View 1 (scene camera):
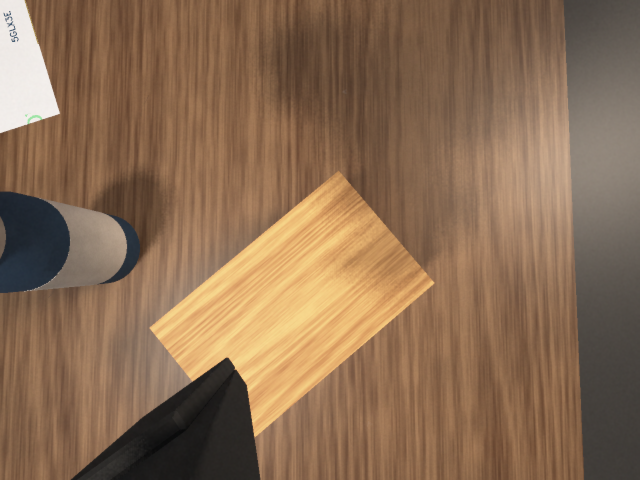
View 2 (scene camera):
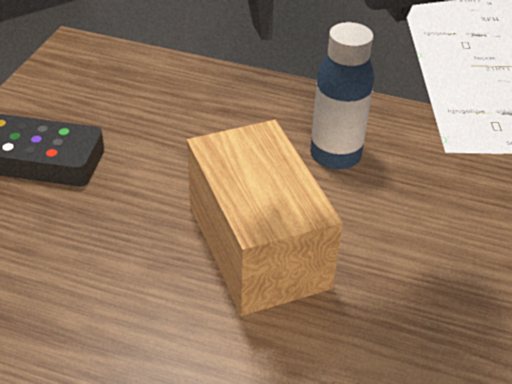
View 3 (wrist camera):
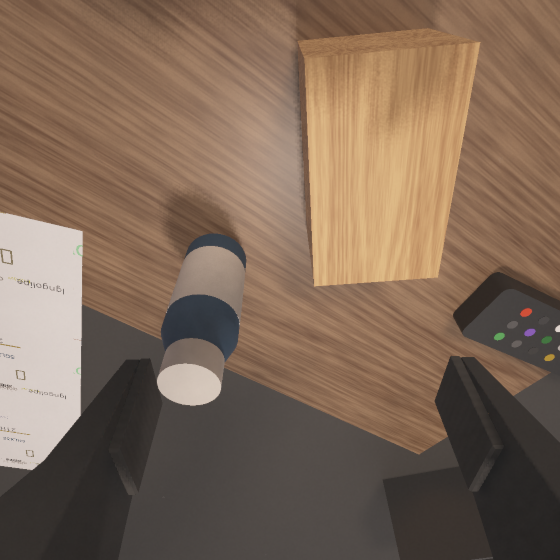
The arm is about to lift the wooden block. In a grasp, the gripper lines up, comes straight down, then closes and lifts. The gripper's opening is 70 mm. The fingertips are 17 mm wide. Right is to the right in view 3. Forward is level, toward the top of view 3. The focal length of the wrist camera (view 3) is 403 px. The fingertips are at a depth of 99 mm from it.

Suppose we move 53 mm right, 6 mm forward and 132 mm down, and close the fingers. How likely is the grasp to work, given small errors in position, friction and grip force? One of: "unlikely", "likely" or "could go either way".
unlikely

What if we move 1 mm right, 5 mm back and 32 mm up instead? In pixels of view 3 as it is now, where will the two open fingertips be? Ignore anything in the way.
(125, 533) and (493, 529)
